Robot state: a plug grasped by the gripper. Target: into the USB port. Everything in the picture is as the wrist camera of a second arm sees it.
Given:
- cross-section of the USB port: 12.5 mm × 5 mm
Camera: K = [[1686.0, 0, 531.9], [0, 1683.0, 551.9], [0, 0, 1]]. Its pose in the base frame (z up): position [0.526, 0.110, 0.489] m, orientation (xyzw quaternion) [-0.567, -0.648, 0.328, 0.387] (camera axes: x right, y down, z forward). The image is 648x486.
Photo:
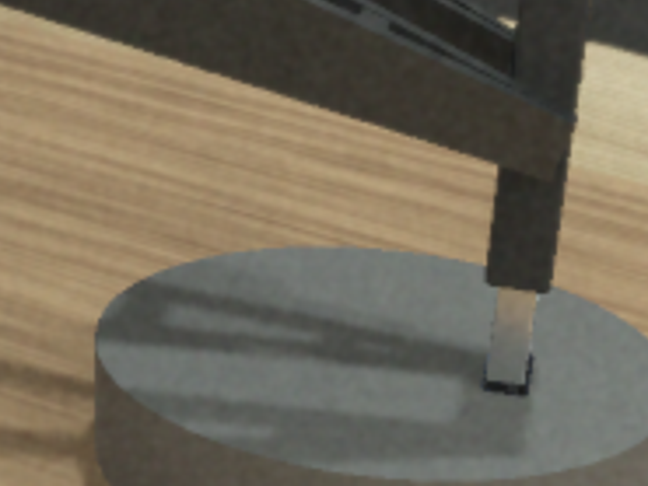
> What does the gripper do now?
It's lined up and straight, so guide it straight in.
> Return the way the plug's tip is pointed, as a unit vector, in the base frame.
[0.00, 0.00, -1.00]
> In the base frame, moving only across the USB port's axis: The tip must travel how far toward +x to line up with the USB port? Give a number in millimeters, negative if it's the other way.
0.0
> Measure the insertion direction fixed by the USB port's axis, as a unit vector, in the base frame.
[0.00, 0.00, -1.00]
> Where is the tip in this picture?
(508, 364)
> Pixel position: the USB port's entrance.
(507, 372)
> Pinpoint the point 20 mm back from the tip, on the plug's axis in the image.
(529, 201)
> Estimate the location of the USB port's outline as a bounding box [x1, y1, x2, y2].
[482, 349, 531, 396]
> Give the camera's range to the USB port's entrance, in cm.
20.1 cm
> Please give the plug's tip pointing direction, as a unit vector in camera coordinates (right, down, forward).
[-0.13, 0.86, 0.49]
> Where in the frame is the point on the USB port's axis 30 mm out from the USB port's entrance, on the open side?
(541, 122)
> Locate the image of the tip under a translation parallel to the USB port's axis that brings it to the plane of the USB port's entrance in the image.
(507, 372)
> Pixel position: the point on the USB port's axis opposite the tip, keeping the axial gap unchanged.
(508, 364)
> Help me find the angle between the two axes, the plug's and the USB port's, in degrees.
0°
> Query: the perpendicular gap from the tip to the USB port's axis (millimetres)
0.1 mm
